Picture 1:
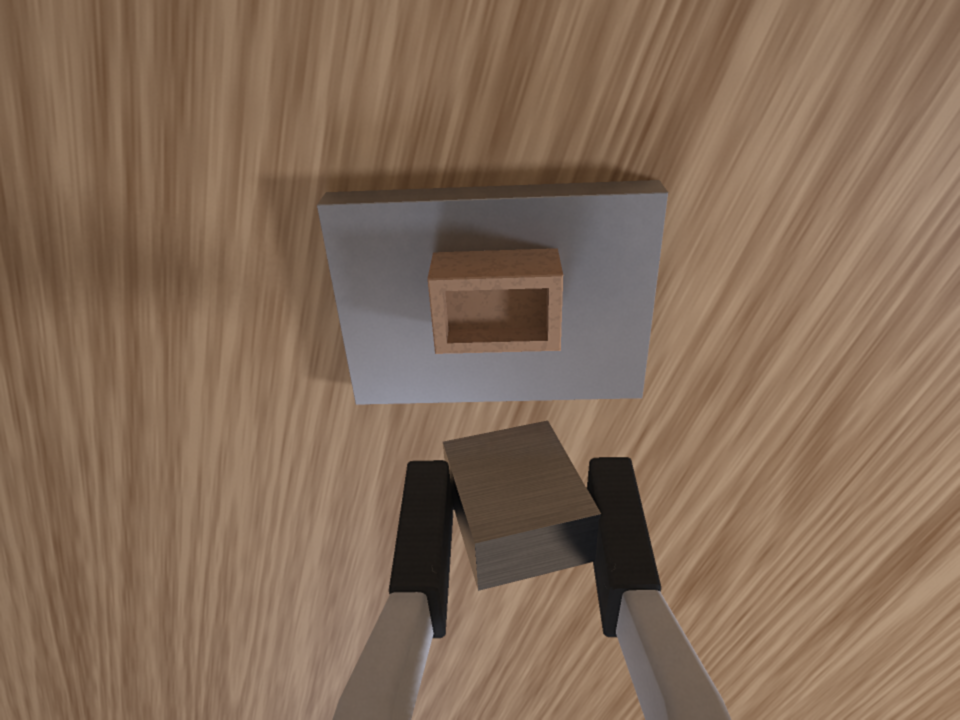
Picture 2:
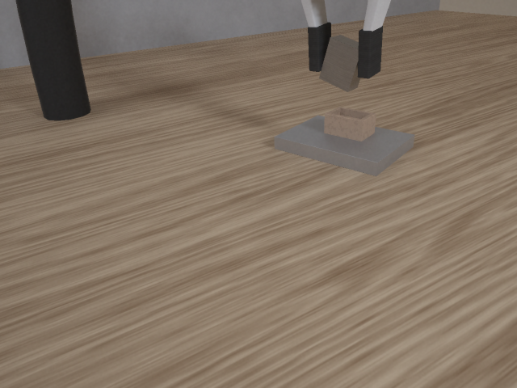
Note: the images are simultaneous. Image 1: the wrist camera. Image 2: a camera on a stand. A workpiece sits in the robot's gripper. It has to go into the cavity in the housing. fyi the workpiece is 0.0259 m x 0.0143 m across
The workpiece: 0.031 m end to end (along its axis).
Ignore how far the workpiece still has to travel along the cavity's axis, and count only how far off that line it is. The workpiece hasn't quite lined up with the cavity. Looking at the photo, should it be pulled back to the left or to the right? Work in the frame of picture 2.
It should be pulled back to the right.
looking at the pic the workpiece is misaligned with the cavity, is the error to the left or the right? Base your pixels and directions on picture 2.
to the left
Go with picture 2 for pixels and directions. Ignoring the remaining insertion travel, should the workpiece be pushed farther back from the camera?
Yes.
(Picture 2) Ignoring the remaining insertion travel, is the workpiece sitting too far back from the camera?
No.
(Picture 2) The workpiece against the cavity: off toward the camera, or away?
toward the camera
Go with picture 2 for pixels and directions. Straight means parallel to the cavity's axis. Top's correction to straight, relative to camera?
7.5° away from the camera.
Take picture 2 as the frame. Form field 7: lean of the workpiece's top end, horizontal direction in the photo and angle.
Right, 13.9°
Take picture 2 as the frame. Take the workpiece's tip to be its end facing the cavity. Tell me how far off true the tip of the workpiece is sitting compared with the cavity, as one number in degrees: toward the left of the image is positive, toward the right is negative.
13.9°
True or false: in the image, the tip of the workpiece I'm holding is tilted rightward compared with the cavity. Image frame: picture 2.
False
